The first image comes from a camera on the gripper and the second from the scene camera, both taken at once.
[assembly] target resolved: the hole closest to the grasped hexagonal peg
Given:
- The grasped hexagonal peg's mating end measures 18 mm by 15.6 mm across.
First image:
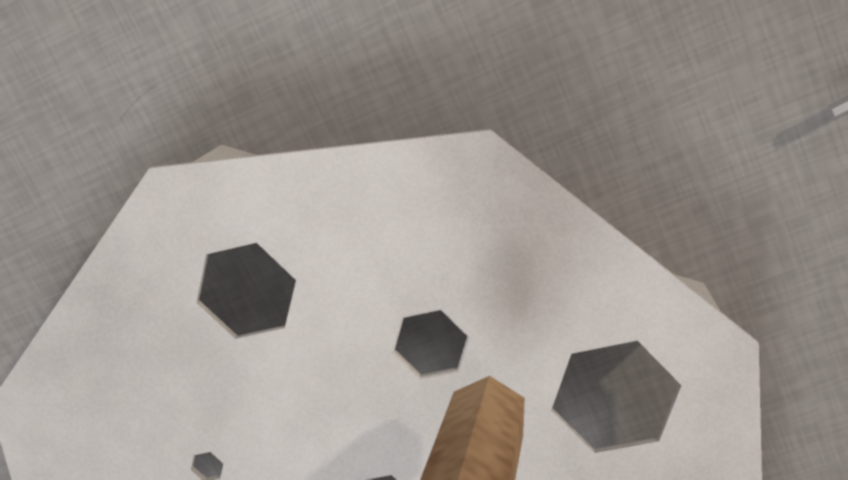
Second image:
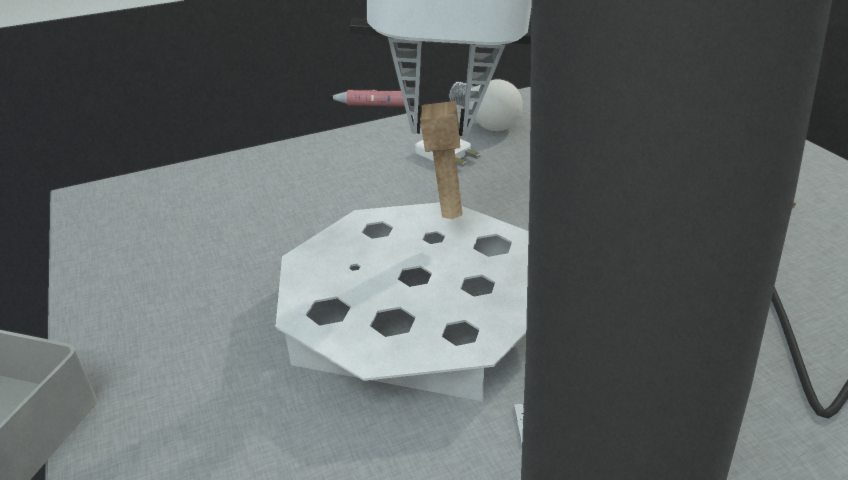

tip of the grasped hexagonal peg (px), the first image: (488, 413)
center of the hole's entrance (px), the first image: (430, 344)
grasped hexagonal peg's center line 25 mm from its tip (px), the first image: (472, 470)
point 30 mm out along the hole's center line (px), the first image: (418, 401)
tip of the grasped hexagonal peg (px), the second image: (452, 213)
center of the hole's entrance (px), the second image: (433, 237)
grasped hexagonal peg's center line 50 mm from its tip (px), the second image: (444, 154)
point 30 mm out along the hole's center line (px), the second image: (432, 205)
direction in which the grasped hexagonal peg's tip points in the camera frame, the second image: [0.14, 0.84, 0.53]
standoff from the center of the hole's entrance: 25.1 mm
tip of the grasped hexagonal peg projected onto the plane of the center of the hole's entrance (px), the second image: (452, 240)
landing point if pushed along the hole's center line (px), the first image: (490, 364)
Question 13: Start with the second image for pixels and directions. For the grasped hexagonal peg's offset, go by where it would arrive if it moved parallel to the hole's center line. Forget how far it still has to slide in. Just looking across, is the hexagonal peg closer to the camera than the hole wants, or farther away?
closer
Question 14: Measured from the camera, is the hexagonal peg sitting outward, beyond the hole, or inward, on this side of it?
Inward
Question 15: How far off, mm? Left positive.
-14.9 mm
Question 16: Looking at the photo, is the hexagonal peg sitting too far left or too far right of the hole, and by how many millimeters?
Too far right, 14.9 mm
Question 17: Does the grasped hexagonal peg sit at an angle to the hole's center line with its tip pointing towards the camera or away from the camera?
towards
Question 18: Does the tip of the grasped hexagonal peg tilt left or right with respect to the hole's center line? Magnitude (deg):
right, 5.6 degrees
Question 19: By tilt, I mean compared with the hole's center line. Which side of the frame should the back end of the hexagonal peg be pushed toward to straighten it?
Right
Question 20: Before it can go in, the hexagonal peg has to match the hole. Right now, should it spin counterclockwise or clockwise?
clockwise
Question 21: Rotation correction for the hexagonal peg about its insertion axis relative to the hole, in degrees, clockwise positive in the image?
+15.0
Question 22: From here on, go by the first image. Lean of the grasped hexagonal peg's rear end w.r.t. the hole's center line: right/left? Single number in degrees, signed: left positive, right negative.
+5.8
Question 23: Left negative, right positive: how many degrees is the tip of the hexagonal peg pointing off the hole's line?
5.8°
